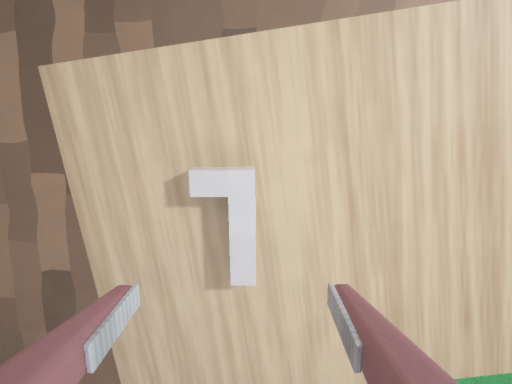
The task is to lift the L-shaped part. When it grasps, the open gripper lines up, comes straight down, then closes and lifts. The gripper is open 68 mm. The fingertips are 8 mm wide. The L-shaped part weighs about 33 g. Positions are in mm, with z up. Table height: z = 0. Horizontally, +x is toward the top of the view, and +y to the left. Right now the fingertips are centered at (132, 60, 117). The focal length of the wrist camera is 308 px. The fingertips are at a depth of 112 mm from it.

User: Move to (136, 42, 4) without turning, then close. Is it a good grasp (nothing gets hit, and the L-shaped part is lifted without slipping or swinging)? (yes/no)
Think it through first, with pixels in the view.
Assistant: Open fingertips: (224, 207) and (318, 206)
Their height above the table: 4 mm
Way in: clear.
The fingers overlap it by 16 mm from their tips.
Width at the pads: 17 mm
Once gripped, the pads press on it head-on.
Weight: about 33 g
Center of mass: (235, 215), 7 mm horizontally from the middle of where it's gripped
The pads can hold that.
Answer: yes

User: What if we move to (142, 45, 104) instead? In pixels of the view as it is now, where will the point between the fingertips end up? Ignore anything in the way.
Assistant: (274, 254)

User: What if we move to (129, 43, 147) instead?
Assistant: (290, 361)

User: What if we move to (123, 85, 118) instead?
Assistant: (166, 315)

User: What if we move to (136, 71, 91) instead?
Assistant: (215, 255)
